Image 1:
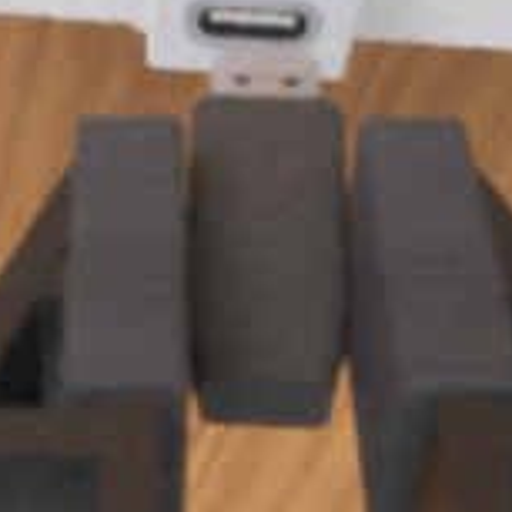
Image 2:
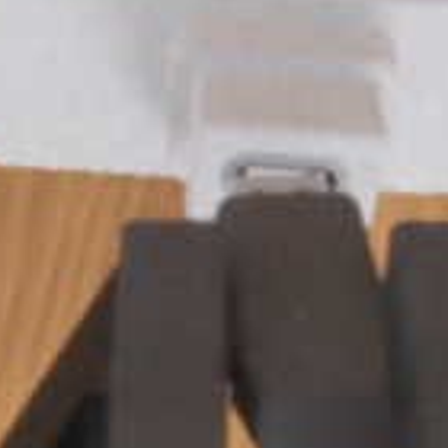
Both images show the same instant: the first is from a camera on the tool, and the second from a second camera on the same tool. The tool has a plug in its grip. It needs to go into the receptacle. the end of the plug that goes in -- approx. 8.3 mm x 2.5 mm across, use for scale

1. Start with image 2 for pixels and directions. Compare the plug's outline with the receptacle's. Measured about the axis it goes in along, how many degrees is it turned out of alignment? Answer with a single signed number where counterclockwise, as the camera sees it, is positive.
+5 degrees
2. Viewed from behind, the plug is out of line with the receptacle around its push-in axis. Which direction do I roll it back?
Clockwise
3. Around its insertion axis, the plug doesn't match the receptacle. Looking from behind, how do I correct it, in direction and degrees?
Clockwise by 5°
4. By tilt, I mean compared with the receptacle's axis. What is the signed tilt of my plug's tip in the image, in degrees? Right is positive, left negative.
-4°
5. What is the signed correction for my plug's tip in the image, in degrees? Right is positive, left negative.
4°
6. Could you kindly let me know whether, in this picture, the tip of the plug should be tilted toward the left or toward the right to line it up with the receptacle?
The tip should be tilted toward the right.
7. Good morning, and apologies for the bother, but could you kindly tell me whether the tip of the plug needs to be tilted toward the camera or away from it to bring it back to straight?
Toward
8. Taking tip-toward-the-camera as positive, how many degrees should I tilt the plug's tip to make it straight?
8 degrees
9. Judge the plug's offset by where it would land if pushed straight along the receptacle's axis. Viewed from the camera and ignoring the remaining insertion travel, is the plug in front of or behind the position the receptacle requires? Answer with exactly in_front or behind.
in_front
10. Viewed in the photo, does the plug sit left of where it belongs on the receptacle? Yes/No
Yes
